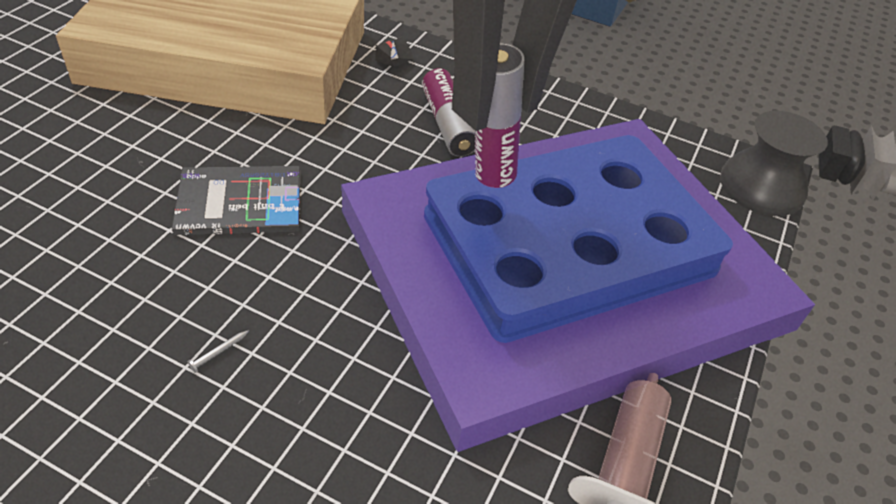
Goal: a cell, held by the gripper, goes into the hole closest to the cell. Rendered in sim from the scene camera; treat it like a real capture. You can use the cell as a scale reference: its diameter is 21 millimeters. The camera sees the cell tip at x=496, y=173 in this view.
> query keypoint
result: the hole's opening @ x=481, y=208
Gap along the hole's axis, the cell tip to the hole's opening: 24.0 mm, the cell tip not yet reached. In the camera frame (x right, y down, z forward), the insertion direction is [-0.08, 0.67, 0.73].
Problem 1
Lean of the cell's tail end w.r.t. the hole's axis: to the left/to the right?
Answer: left

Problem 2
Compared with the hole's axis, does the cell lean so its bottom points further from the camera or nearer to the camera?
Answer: further

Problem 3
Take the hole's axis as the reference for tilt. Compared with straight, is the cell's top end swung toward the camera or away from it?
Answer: The top end is swung toward the camera.

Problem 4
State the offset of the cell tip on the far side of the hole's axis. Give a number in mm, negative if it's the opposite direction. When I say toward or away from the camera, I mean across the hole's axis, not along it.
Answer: 1

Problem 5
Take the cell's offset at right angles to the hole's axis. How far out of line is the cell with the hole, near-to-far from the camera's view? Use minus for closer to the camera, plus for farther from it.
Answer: +1 mm
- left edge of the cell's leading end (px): x=475, y=171
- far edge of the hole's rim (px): x=484, y=193
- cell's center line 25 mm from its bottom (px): x=497, y=136
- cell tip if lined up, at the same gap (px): x=487, y=173
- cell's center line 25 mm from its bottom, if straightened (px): x=503, y=133
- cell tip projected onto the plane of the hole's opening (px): x=490, y=207
